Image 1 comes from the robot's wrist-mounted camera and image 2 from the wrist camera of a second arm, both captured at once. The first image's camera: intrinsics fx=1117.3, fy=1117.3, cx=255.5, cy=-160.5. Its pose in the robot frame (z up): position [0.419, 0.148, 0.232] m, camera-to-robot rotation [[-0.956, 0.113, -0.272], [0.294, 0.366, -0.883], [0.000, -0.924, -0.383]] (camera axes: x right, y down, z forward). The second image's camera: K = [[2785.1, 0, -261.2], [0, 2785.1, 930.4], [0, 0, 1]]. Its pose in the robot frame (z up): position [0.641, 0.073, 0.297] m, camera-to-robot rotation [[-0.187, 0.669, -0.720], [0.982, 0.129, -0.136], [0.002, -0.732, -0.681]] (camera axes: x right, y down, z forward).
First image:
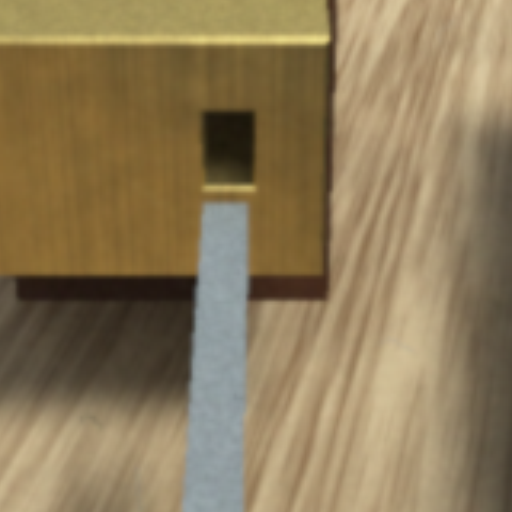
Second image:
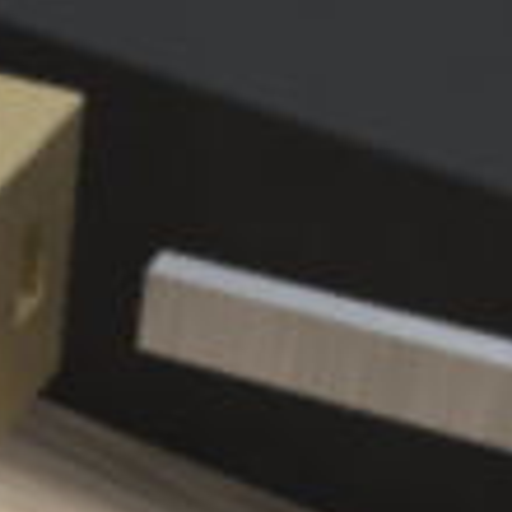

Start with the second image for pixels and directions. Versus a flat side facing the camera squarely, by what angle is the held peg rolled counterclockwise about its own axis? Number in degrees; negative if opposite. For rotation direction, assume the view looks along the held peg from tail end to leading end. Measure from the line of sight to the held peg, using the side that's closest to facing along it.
31
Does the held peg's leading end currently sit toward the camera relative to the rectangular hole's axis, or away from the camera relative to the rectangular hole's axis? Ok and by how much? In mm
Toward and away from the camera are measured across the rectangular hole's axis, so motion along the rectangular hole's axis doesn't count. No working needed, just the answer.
away, 0.2 mm
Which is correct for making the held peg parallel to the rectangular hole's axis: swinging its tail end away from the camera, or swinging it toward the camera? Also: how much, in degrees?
0°
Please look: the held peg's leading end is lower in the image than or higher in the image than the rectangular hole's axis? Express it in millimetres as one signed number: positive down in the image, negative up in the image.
0.3
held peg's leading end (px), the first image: (225, 238)
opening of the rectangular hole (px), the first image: (228, 150)
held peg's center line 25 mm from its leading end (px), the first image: (216, 482)
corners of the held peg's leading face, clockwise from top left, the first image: (203, 202), (247, 202), (247, 273), (204, 273)
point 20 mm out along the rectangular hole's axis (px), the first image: (223, 296)
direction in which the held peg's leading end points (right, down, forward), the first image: [0.00, -0.39, 0.92]
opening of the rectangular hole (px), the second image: (32, 266)
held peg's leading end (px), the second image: (150, 300)
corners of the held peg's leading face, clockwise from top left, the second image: (163, 251), (153, 328), (138, 348), (147, 270)
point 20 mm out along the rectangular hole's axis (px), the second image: (224, 316)
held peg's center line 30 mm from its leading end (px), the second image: (450, 380)
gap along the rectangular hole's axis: 12.5 mm
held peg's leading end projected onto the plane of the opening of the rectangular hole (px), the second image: (32, 269)
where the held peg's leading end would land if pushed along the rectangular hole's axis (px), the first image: (228, 153)
